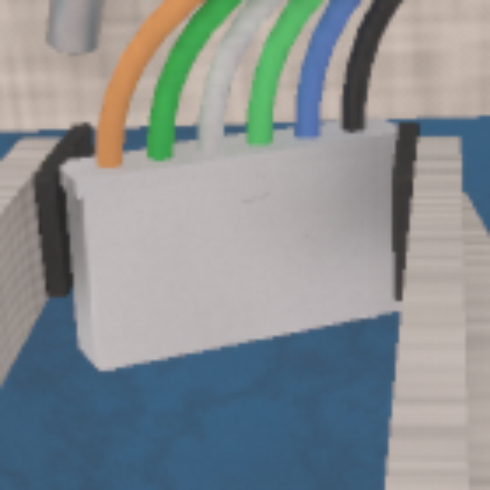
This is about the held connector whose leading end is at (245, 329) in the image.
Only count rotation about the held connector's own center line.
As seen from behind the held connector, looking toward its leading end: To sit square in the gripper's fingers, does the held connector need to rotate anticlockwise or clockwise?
Clockwise
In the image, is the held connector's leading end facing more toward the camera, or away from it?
Away
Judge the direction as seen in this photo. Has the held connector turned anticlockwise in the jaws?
Yes
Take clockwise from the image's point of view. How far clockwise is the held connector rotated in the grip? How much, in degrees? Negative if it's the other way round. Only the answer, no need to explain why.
-30
